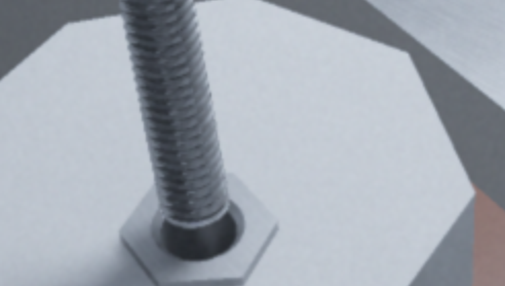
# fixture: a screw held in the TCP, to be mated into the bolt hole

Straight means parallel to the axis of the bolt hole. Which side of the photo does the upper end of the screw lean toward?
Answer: The left.
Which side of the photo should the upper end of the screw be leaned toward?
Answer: The right.
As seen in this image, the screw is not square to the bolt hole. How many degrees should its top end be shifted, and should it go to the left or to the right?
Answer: 3.0 degrees, to the right
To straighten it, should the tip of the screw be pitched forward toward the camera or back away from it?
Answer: The tip should be pitched back away from the camera.
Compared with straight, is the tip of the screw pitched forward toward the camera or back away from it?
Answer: The tip is pitched forward toward the camera.
